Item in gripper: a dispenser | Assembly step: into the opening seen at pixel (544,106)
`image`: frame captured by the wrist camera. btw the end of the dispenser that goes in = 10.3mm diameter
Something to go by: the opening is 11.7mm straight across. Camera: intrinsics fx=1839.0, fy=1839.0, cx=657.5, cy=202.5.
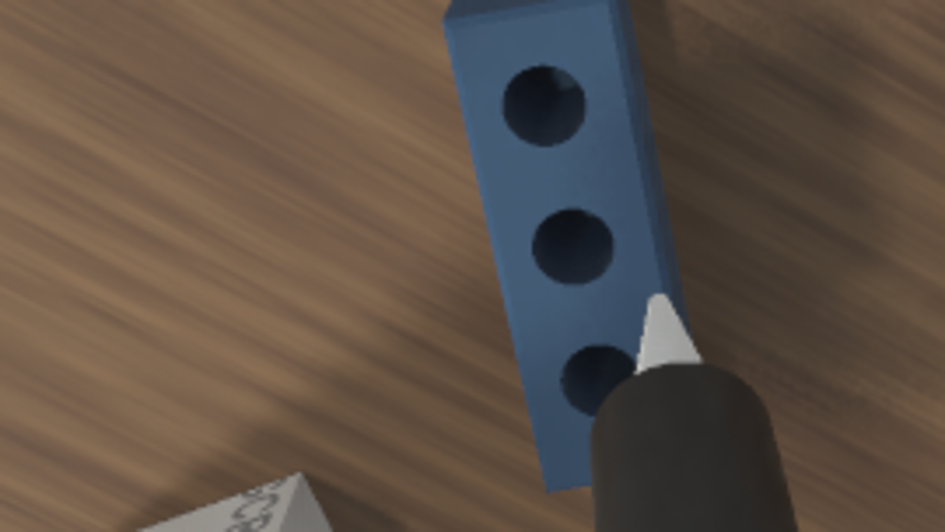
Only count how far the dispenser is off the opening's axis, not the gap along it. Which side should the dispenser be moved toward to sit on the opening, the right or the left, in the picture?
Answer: left

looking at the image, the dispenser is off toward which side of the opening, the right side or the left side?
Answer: the right side

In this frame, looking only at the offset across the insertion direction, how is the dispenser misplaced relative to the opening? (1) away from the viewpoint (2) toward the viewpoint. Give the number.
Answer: 1

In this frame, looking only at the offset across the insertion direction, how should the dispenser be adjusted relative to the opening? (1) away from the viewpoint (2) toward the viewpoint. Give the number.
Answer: 2

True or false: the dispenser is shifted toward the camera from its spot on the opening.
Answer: False

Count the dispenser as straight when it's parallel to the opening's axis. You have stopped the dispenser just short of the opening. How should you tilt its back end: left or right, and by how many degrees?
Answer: Left, 4.2°

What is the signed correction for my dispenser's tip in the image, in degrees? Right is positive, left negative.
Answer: 4.2°

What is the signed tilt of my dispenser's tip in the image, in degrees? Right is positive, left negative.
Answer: -4.2°

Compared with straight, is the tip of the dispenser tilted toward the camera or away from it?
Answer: The tip is tilted 2.9° toward the camera.

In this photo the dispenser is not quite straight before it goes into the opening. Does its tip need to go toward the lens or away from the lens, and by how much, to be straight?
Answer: Away from the lens, 2.9°

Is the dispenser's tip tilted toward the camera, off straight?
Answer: Yes.
